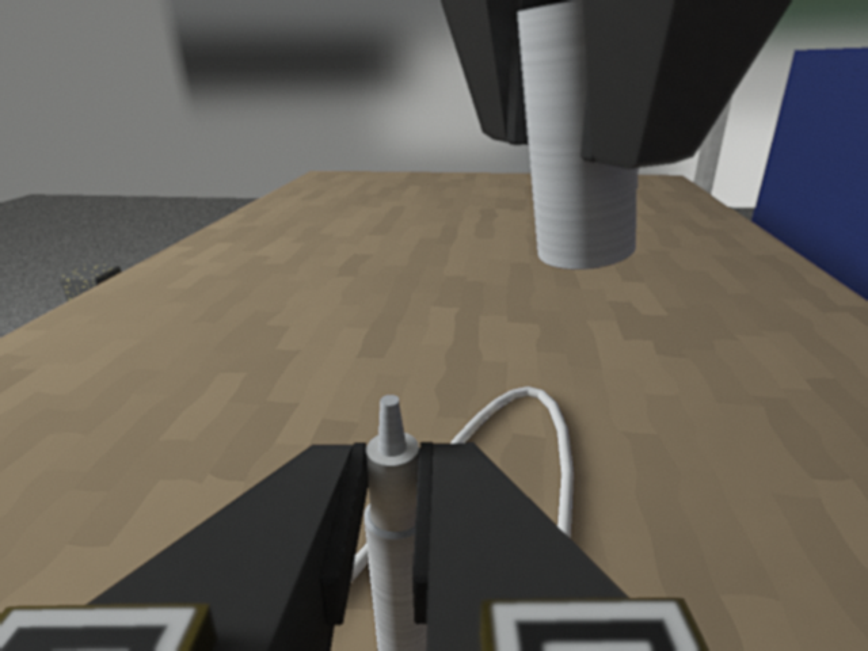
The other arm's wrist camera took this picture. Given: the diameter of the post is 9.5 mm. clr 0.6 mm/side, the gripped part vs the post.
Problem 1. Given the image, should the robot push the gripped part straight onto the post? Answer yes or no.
No. Swing the gripped part's upper end 8.6 deg to the right and 3.4 deg away from the viewer, pivoting on its bottom. Move the gripped part 28.9 mm to the left and 6.1 mm toward the viewer. Then slide it straight on.

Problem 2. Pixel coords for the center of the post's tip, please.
[389, 400]

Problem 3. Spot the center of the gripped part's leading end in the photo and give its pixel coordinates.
[586, 251]

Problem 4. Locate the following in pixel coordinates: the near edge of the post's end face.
[388, 405]

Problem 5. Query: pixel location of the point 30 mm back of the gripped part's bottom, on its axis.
[577, 12]

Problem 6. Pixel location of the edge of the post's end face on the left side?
[380, 399]

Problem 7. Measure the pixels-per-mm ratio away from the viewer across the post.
3.7

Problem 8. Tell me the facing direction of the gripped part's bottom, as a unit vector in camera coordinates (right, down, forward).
[0.16, 0.86, 0.48]

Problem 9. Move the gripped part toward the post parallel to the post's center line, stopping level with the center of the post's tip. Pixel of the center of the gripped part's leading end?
[570, 385]
